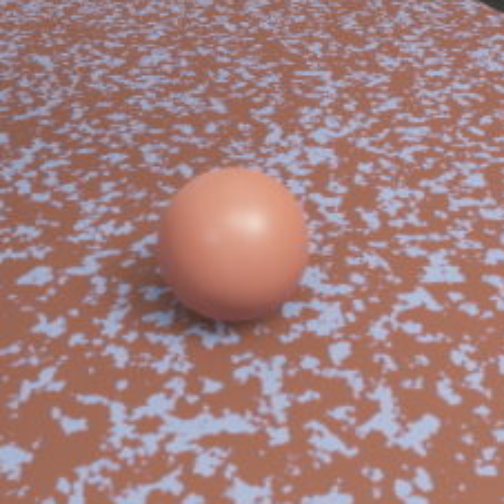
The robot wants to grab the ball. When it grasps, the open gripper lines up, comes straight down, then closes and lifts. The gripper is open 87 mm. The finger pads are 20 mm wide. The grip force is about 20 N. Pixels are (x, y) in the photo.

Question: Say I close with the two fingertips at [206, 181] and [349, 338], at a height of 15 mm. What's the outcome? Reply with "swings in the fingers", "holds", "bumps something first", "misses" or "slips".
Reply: holds
